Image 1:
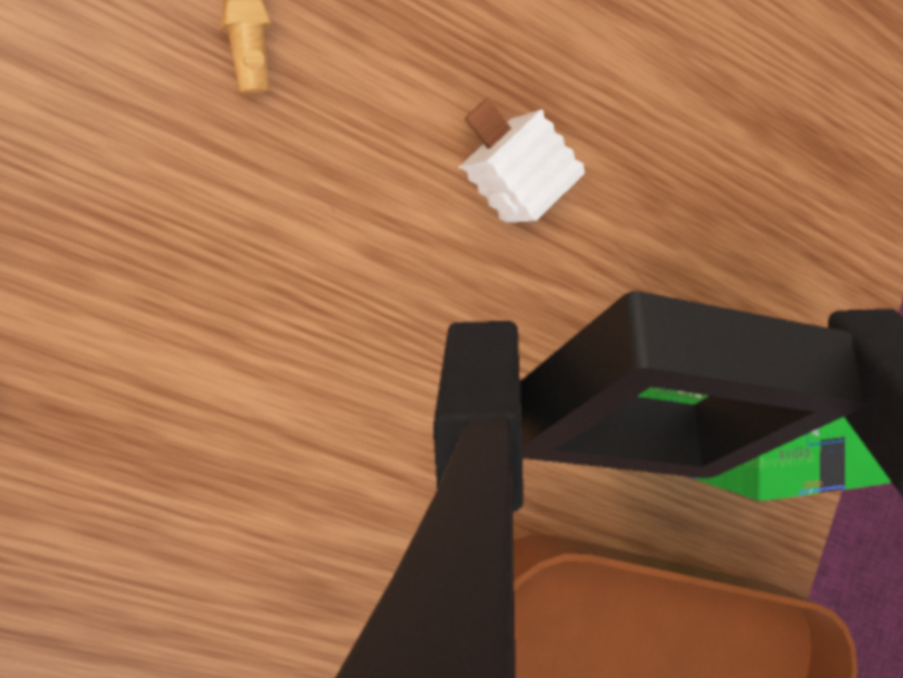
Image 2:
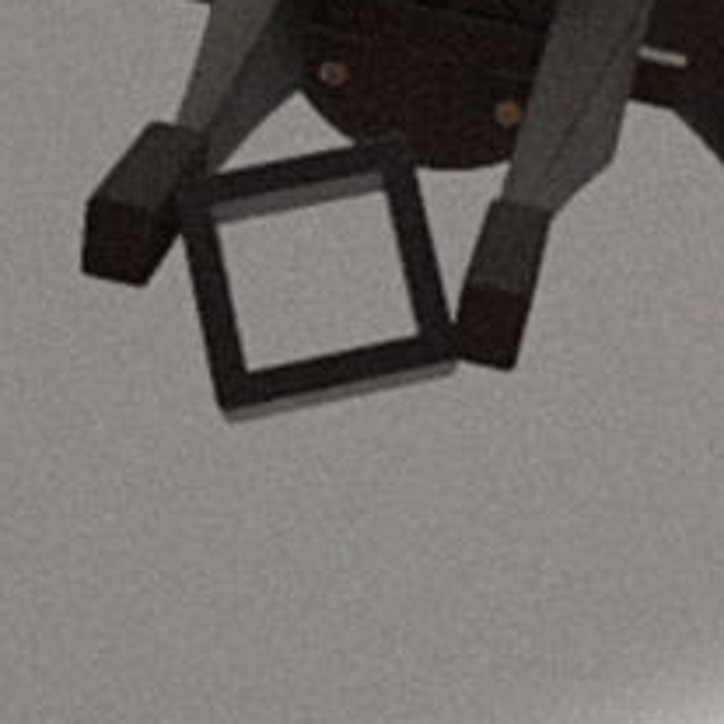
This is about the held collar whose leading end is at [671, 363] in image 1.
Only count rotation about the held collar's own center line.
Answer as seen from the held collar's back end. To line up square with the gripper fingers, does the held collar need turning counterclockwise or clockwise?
Counterclockwise
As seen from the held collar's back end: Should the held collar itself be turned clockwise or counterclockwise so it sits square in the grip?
Counterclockwise
